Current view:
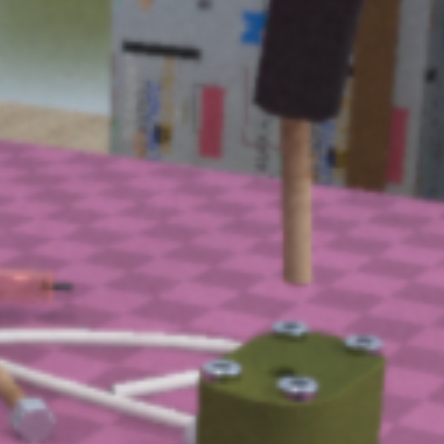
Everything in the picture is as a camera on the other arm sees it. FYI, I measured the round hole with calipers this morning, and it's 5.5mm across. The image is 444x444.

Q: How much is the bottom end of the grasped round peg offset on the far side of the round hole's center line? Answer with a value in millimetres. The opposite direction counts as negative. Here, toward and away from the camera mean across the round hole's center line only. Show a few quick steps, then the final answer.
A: Tip at x=297, y=283, round hole at x=280, y=371
Gap along the axis ≈ 13.4 mm
Pushed straight in, it lands at x=293, y=355
Its miss has a component of 17.2 px to the far side
Scale that way ≈ 1.9 px/mm
Offset = 17.2 / 1.9 = 9.1 mm
So: 9.1
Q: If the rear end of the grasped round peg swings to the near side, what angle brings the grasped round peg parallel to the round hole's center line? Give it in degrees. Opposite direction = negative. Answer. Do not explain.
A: 2
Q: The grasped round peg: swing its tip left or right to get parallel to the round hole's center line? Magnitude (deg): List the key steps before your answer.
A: Tip at x=297, y=283
20 mm back along its center line: x=295, y=170
If it were straight, that would be at x=305, y=171
The difference has a component of 9.8 px left
At about 5.91 px/mm, that's 9.8 / 5.91 = 1.7 mm
Its rear end leans asin(1.7 / 20) = 5° that way, so its tip points right
So: left, 5°
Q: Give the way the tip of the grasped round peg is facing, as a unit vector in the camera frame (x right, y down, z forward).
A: [0.07, 0.95, 0.30]
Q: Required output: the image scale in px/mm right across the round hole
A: 5.8
